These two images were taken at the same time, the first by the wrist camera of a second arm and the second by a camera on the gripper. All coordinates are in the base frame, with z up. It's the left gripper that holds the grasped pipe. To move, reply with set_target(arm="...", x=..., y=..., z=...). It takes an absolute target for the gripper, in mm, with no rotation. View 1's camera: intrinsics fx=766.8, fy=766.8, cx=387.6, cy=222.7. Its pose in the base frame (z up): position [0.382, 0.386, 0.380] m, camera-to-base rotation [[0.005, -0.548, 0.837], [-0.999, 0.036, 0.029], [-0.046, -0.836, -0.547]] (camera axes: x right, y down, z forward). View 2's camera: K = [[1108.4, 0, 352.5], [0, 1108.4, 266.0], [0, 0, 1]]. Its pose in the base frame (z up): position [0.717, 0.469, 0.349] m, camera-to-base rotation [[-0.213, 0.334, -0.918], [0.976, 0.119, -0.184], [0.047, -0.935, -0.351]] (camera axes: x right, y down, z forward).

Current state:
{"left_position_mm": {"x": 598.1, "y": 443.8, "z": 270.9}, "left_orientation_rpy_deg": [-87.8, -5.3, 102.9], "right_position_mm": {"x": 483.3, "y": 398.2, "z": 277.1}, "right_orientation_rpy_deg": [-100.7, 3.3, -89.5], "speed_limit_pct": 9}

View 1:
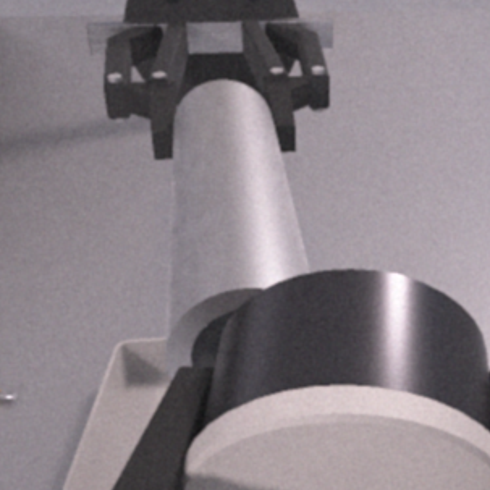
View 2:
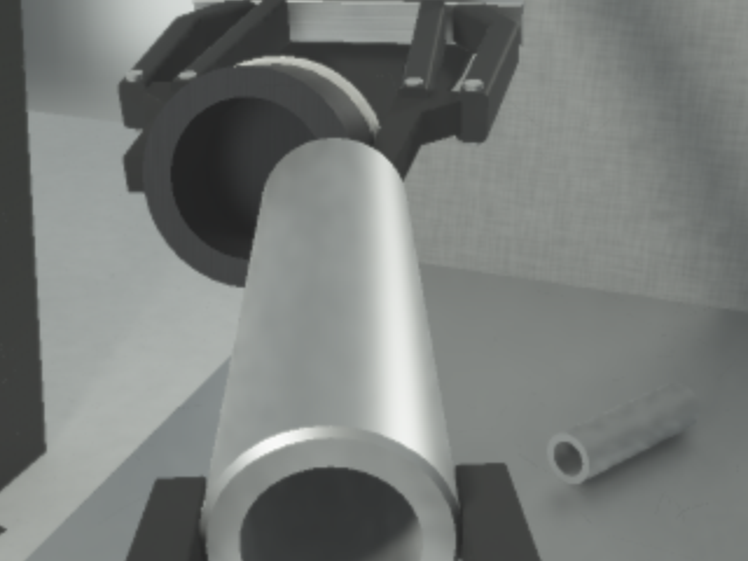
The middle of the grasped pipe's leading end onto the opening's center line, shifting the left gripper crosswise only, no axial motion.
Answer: set_target(arm="left", x=597.6, y=422.4, z=274.2)
